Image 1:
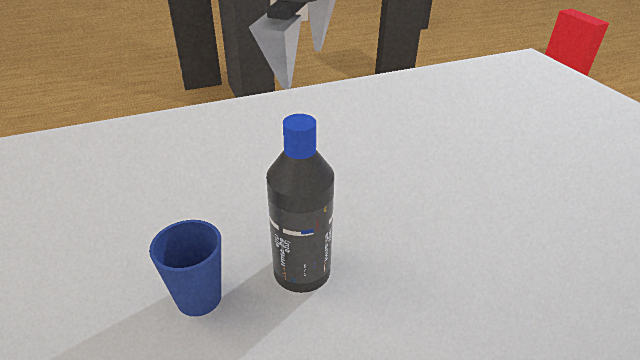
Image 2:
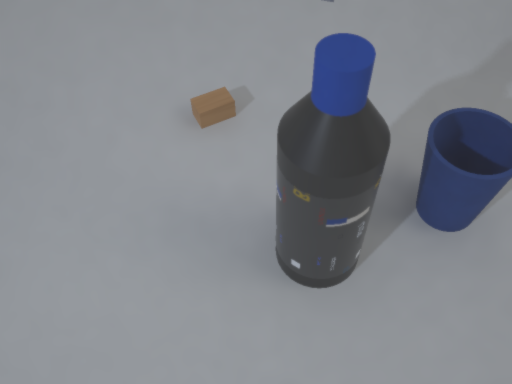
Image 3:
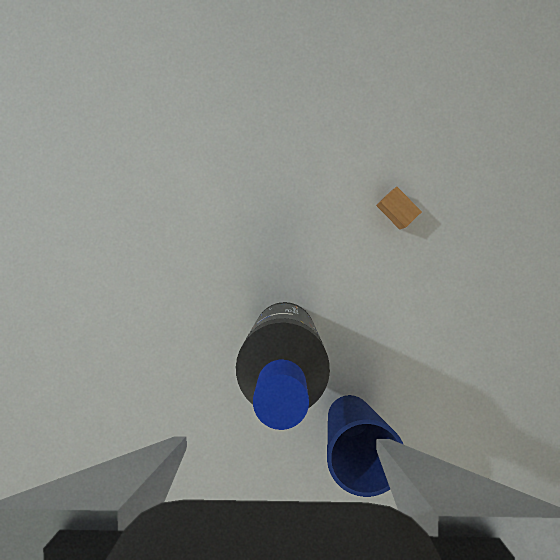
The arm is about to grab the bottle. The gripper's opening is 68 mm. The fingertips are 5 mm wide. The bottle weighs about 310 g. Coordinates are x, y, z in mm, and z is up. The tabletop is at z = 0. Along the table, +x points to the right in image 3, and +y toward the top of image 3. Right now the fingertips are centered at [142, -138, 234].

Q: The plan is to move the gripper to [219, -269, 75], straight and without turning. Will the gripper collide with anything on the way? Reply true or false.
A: false

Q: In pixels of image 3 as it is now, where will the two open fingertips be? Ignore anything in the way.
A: [337, 503] and [421, 505]

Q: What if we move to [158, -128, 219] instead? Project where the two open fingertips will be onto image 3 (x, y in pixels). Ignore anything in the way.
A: [237, 401] and [409, 403]

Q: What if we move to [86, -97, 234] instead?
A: [30, 329] and [219, 330]
